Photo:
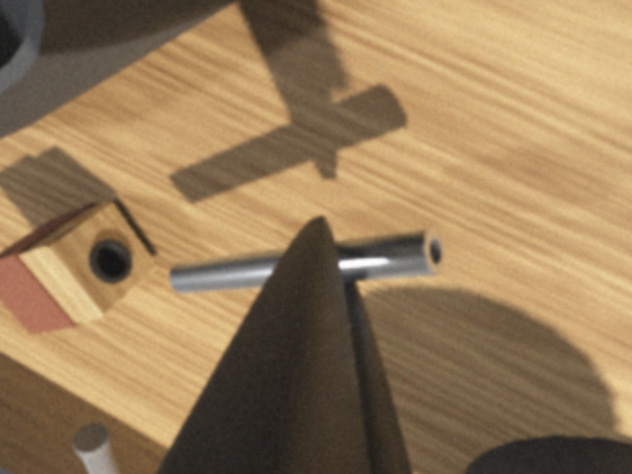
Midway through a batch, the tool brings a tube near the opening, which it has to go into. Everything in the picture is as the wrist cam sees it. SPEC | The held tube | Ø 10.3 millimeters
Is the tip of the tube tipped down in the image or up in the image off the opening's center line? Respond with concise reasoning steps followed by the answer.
Tip at [183, 277]
50 mm back along its center line: [306, 264]
If it were straight, that would be at [310, 250]
The difference has a component of 13.1 px down in the image
At about 3.92 px/mm, that's 13.1 / 3.92 = 3.3 mm
Its back end leans asin(3.3 / 50) = 4° that way, so its tip points up in the image
=> Up
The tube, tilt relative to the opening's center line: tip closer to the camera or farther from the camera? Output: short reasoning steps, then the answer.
Tip at [183, 277]
50 mm back along its center line: [306, 264]
If it were straight, that would be at [310, 250]
The difference has a component of 6.2 px closer to the camera
At about 2.34 px/mm, that's 6.2 / 2.34 = 2.6 mm
Its back end leans asin(2.6 / 50) = 3° that way, so its tip points farther from the camera
=> Farther
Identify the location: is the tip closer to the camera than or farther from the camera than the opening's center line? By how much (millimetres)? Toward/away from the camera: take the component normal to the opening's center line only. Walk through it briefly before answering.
Tip at [183, 277], opening at [112, 261]
Gap along the axis ≈ 38.8 mm
Pushed straight in, it lands at [112, 293]
Its miss has a component of 9.1 px closer to the camera
Scale that way ≈ 2.55 px/mm
Offset = 9.1 / 2.55 = 3.6 mm
=> 3.6 mm closer
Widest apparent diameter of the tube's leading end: 33 px
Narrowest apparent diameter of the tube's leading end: 27 px
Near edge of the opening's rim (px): [97, 264]
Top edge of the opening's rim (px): [107, 244]
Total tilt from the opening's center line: 5°
